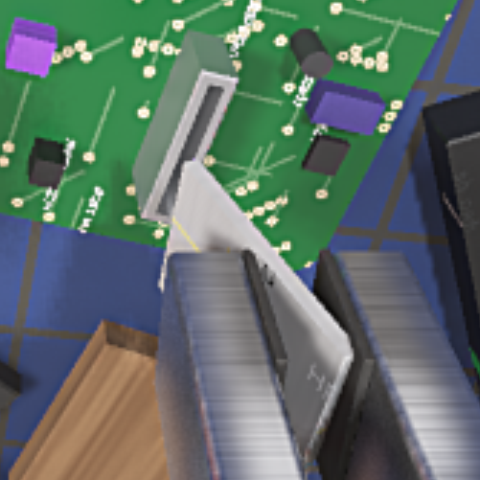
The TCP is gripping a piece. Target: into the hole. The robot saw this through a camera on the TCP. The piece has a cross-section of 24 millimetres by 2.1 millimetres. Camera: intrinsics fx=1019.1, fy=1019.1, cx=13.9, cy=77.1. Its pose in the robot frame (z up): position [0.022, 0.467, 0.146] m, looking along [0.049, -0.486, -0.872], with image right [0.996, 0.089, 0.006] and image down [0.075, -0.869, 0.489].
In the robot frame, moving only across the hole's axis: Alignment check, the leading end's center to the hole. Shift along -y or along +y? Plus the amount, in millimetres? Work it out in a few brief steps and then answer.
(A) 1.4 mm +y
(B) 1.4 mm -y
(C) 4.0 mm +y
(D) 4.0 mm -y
Move right ≈ 4.2 mm, along [0.93, 0.37, 0.00]
Move farther from the camera ≈ 3.2 mm, along [0.37, -0.93, 0.00]
y: 4.2 × 0.37 + 3.2 × -0.93 = -1.4 mm
Answer: B

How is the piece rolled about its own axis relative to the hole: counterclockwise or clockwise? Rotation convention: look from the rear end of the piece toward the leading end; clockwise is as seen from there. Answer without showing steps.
Counterclockwise

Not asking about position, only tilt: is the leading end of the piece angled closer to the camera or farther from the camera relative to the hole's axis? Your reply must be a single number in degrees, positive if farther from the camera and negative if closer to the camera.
-17

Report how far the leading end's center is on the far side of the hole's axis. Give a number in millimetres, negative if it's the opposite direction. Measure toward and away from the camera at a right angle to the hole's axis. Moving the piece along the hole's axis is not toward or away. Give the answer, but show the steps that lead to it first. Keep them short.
Leading end at (176, 224), hole at (188, 153)
Gap along the axis ≈ 20.3 mm
Pushed straight in, it lands at (157, 142)
Its miss has a component of 17.7 px closer to the camera
Scale that way ≈ 5.46 px/mm
Offset = 17.7 / 5.46 = 3.2 mm
Answer: -3.2

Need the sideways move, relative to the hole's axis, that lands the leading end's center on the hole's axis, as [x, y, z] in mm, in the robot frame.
[5.1, -1.5, 0.0]

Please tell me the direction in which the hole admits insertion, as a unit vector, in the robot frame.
[0.00, 0.00, -1.00]

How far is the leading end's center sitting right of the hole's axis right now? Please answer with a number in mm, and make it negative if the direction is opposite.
-4.2

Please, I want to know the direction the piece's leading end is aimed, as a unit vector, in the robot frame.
[-0.43, 0.14, -0.89]

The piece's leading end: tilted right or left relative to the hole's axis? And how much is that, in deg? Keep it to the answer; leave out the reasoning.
Left, 20 degrees

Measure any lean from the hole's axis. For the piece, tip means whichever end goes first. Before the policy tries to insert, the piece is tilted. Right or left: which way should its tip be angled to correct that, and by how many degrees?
Right, 20 degrees
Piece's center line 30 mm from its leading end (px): (315, 405)
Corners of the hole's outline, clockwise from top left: (209, 84), (224, 87), (169, 216), (154, 213)
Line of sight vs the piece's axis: 58 degrees
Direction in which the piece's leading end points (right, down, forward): [-0.42, -0.59, 0.69]
